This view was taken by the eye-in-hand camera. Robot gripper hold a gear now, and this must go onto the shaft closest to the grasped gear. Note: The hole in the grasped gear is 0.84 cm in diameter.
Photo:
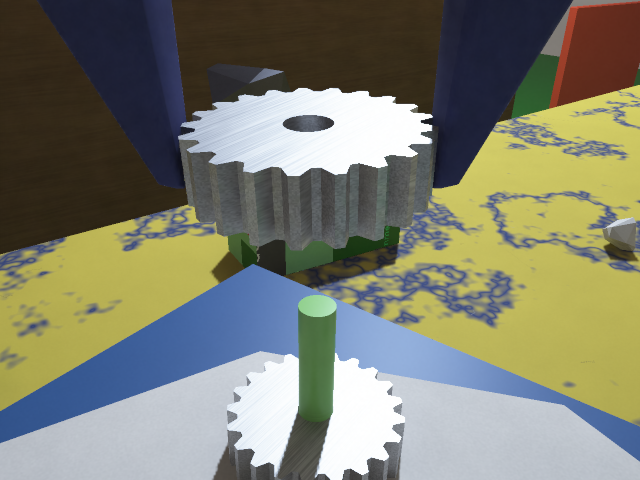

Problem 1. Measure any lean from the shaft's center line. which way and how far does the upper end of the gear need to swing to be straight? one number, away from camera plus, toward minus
+3.1°

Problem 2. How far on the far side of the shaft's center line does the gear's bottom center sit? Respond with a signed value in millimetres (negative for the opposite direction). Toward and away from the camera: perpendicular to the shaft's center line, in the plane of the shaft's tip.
-7.2

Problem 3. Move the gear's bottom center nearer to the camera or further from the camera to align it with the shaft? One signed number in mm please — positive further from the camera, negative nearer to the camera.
7.2

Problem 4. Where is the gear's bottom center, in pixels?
(310, 187)

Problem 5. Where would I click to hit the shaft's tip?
(317, 305)

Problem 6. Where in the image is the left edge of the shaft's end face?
(298, 305)

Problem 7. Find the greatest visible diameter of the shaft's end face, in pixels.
39

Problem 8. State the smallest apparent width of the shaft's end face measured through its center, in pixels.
22

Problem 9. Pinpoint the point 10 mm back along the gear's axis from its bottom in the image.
(308, 131)

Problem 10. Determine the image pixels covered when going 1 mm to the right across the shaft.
4.8

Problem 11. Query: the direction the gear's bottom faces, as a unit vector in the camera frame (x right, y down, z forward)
[0.01, 0.86, 0.51]

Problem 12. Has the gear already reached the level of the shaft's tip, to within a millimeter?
No

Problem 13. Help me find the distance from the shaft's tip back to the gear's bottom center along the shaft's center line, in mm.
29.6

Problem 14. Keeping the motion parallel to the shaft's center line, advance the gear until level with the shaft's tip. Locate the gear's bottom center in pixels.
(308, 326)

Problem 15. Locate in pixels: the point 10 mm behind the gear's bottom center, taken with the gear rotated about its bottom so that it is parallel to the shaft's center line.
(310, 130)
